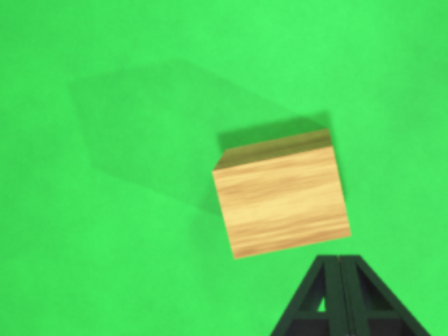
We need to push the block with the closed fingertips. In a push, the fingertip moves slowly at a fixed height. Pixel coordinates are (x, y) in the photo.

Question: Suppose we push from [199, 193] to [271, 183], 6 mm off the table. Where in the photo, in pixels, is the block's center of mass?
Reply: [284, 189]

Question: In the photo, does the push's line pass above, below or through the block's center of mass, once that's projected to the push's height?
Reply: Through it

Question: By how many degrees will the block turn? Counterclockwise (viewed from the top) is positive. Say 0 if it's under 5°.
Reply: 0
